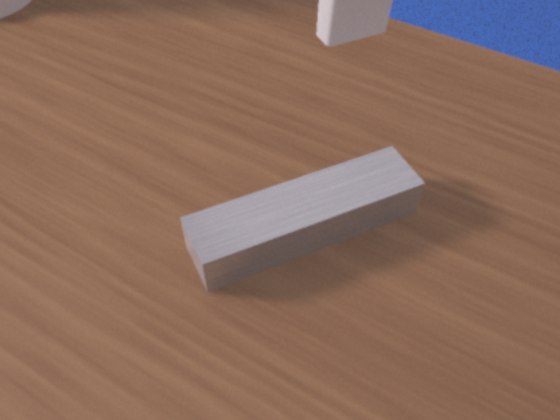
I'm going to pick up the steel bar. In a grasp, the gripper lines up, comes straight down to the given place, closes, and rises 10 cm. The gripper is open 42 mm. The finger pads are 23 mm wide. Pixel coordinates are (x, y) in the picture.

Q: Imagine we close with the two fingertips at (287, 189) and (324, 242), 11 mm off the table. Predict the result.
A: It's held firmly, and lifts cleanly.
